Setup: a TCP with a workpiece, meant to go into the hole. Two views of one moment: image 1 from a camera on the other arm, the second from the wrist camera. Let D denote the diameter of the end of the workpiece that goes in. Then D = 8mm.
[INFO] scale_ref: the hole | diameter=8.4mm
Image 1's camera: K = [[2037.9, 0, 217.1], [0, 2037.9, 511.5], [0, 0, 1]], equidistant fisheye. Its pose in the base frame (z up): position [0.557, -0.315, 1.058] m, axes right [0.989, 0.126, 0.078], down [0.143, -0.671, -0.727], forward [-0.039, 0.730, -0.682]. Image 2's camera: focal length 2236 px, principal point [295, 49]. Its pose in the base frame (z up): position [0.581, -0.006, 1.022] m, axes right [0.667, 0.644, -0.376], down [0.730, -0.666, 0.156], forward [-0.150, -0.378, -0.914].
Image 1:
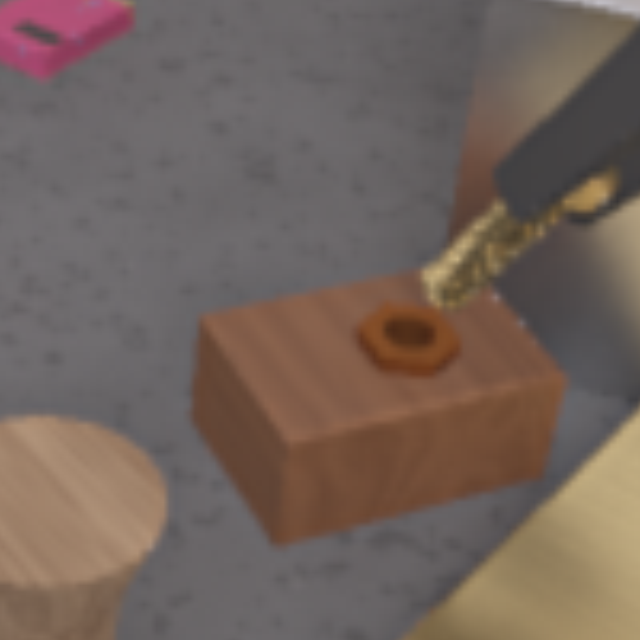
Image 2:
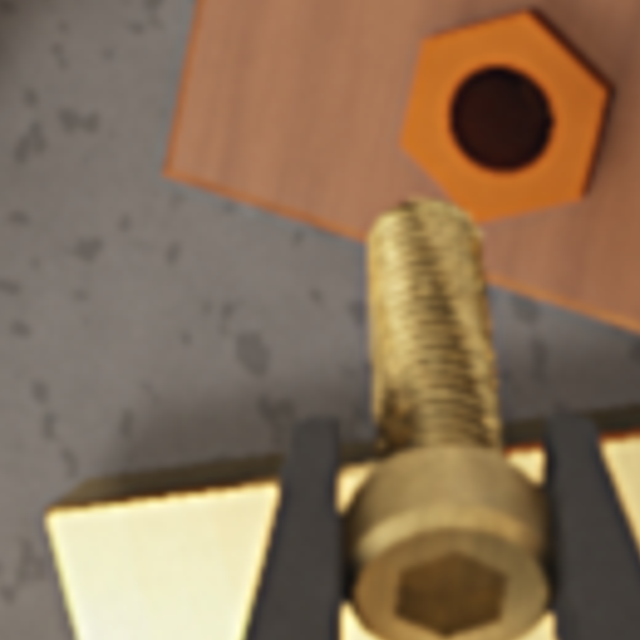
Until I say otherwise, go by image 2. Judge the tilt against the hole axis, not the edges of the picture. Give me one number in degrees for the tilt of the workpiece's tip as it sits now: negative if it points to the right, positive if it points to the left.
+20°

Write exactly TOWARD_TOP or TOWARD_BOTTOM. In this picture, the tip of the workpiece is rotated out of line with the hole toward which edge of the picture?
TOWARD_TOP

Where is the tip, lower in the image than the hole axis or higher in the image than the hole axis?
Lower

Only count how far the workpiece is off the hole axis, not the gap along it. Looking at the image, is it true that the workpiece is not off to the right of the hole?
Yes

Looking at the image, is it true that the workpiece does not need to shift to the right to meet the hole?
No
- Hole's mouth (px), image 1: [409, 332]
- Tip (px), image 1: [441, 291]
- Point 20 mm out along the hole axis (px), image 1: [428, 227]
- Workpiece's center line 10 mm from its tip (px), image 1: [484, 251]
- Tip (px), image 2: [424, 241]
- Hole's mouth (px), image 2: [500, 119]
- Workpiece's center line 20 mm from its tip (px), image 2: [439, 435]
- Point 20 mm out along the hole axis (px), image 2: [412, 175]
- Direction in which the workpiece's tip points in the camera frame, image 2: [0.00, -0.53, 0.85]
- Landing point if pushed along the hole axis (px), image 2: [479, 201]
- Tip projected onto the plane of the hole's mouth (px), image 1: [429, 357]
